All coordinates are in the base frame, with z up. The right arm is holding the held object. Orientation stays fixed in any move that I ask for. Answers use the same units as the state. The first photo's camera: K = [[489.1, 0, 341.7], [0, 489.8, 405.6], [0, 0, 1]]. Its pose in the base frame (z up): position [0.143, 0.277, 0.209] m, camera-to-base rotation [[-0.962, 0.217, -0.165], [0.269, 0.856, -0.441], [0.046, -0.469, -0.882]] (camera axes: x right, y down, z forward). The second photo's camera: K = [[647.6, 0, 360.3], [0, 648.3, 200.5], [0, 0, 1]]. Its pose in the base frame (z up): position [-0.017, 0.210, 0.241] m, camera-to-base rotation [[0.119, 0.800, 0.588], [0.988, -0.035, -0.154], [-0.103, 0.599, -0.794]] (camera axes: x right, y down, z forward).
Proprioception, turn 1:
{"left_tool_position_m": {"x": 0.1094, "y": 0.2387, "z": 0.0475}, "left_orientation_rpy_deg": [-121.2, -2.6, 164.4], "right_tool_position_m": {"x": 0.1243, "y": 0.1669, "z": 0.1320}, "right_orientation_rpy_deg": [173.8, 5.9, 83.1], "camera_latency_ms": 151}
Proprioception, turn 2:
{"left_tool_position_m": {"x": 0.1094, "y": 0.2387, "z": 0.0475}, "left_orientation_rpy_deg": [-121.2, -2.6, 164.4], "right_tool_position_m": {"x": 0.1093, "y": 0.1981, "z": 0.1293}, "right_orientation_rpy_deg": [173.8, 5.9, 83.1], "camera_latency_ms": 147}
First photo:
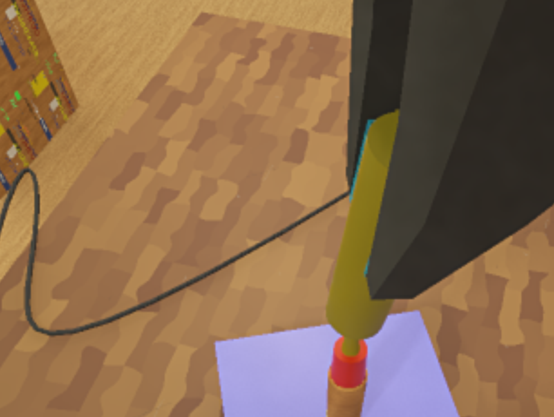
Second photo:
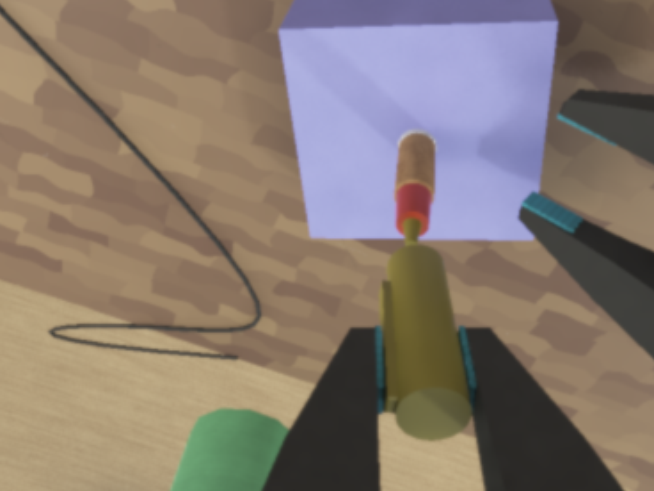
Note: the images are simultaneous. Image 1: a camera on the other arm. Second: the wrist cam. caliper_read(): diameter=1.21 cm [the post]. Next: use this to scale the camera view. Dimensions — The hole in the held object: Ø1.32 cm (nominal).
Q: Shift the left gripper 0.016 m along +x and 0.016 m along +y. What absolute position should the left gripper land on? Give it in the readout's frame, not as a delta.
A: {"x": 0.1254, "y": 0.2547, "z": 0.0475}

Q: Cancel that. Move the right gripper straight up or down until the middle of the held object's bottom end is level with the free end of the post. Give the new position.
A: {"x": 0.1093, "y": 0.1981, "z": 0.1196}

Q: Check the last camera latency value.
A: 147 ms
